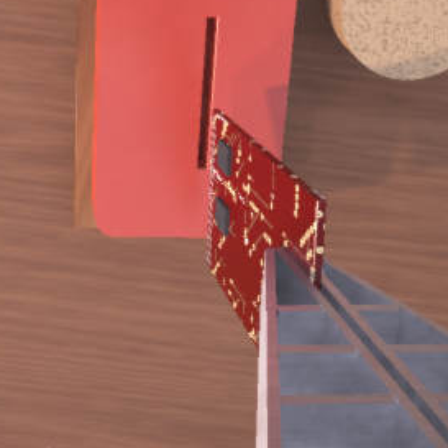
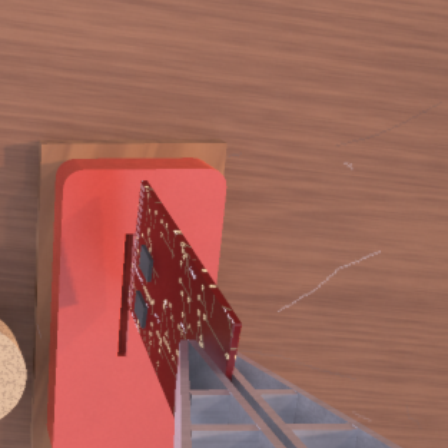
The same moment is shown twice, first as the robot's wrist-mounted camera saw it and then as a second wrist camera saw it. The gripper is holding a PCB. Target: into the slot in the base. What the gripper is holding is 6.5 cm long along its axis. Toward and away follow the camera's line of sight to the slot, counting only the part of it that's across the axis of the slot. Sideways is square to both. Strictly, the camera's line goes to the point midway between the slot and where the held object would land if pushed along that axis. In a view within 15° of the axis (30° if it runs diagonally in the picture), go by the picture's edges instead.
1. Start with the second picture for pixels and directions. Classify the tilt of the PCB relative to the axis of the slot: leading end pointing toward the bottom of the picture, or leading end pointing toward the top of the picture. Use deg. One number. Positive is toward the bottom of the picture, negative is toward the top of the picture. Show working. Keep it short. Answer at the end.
Leading end at (136, 244)
30 mm back along its center line: (168, 306)
If it were straight, that would be at (173, 292)
The difference has a component of 14.2 px toward the bottom of the picture
At about 3.89 px/mm, that's 14.2 / 3.89 = 3.7 mm
Its rear end leans asin(3.7 / 30) = 7° that way, so its leading end points toward the top of the picture
Final answer: -7
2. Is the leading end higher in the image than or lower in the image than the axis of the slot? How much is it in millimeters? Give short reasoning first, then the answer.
Leading end at (136, 244), slot at (125, 297)
Gap along the axis ≈ 9.2 mm
Pushed straight in, it lands at (127, 233)
Its miss has a component of 64.3 px toward the top of the picture
Scale that way ≈ 3.13 px/mm
Offset = 64.3 / 3.13 = 20.5 mm
Final answer: higher, 20.5 mm
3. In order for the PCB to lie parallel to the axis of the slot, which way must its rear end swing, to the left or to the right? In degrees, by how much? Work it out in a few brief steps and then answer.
Leading end at (136, 244)
30 mm back along its center line: (168, 306)
If it were straight, that would be at (173, 292)
The difference has a component of 3.5 px to the left
At about 4.17 px/mm, that's 3.5 / 4.17 = 0.8 mm
Its rear end leans asin(0.8 / 30) = 2° that way, so its leading end points to the right
Final answer: right, 2°
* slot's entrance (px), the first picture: (207, 95)
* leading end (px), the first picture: (212, 186)
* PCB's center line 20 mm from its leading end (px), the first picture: (235, 216)
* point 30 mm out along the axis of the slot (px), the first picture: (237, 141)
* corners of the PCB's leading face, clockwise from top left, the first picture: (212, 109), (218, 108), (212, 261), (206, 261)
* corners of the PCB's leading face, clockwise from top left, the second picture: (140, 180), (146, 180), (132, 304), (127, 304)
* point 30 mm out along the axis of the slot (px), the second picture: (156, 349)
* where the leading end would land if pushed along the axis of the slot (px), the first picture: (204, 170)
